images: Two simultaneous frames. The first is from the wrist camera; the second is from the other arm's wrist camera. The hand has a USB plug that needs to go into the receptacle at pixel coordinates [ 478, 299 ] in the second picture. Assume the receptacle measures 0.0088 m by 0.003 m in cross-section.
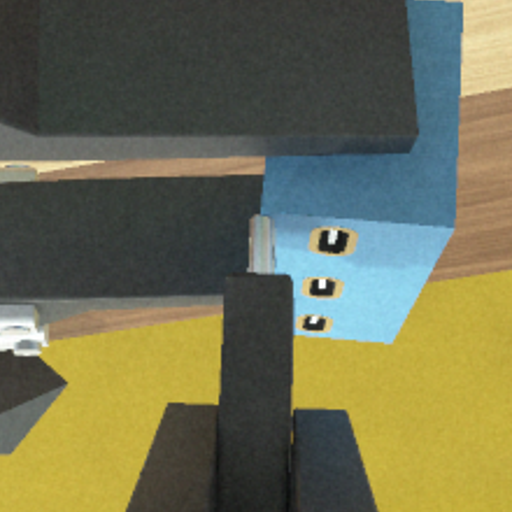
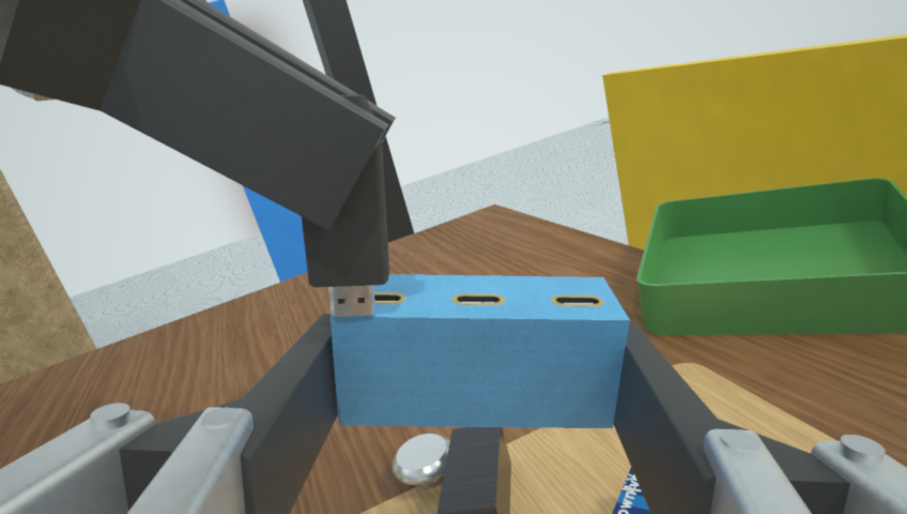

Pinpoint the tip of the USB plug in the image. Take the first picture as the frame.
(263, 227)

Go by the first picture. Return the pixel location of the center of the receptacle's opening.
(322, 287)

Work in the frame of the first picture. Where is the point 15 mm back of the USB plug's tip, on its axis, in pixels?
(258, 368)

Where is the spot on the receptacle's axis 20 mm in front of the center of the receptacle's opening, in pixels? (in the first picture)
(310, 451)

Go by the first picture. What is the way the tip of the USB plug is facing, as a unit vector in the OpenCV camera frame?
[0.05, -0.94, 0.34]

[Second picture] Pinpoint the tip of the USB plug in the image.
(353, 314)

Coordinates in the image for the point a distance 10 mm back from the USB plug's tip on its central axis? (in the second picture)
(349, 264)

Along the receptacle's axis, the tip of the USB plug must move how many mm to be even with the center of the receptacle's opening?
0 mm

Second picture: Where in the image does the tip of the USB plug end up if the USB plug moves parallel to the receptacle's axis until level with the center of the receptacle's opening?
(353, 315)

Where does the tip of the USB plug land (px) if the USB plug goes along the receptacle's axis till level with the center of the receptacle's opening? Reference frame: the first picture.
(263, 224)

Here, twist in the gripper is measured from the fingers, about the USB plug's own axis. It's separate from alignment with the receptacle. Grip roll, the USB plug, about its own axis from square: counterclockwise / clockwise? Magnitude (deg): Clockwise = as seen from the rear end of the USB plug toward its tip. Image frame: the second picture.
3° counterclockwise

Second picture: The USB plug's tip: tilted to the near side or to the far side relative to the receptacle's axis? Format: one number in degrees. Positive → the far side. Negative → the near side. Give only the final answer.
-3

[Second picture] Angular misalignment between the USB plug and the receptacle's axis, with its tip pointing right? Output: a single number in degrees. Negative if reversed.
2

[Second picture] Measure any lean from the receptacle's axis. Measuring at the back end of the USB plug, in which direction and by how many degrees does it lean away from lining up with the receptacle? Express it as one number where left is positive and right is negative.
+2°

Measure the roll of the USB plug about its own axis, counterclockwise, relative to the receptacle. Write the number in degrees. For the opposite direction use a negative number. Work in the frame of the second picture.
3

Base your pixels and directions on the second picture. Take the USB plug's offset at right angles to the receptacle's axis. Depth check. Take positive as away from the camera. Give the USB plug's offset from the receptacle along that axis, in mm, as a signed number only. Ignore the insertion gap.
-6
